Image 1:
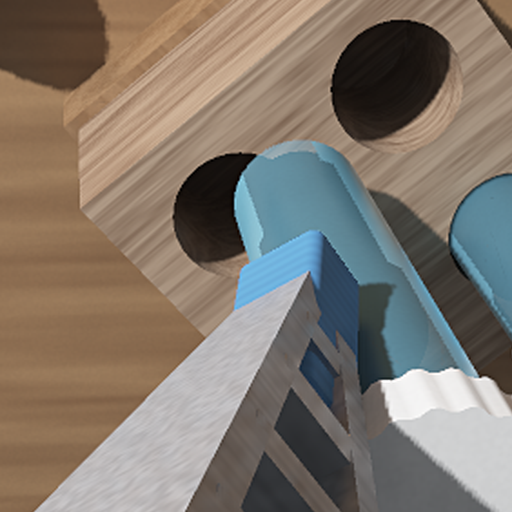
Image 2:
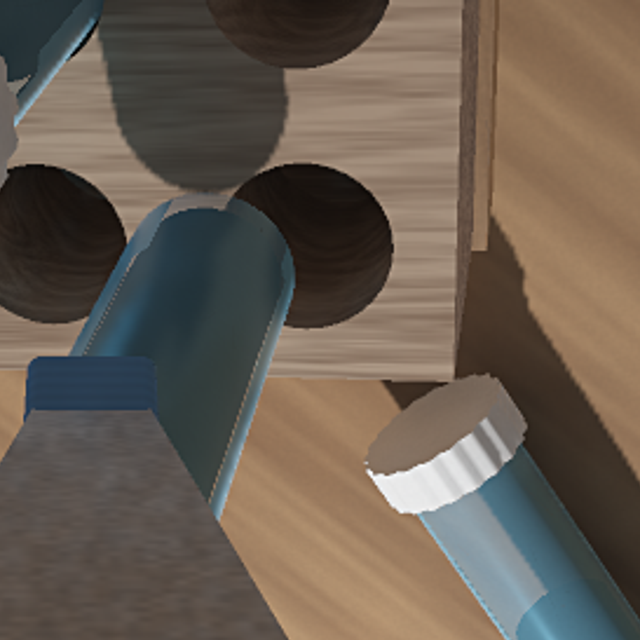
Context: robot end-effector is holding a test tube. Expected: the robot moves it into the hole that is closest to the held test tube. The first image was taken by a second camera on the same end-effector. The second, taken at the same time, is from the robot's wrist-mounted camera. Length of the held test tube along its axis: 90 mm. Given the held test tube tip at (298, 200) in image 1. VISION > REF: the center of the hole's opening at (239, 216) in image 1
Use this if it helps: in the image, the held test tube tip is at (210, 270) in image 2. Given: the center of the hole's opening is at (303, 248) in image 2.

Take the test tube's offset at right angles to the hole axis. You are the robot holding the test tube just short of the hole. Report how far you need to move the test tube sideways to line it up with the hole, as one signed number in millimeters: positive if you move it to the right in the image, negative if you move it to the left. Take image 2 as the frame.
+9.1 mm
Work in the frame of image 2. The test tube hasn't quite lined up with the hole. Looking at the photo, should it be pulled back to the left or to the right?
It should be pulled back to the right.
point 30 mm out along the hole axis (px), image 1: (263, 291)
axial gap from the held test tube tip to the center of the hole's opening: 8.5 mm
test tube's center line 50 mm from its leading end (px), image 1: (361, 340)
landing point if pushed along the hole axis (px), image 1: (290, 182)
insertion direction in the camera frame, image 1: [-0.20, -0.45, 0.87]
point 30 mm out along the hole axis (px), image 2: (265, 365)
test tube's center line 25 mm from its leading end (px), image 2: (167, 370)
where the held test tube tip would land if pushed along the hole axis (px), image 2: (223, 240)
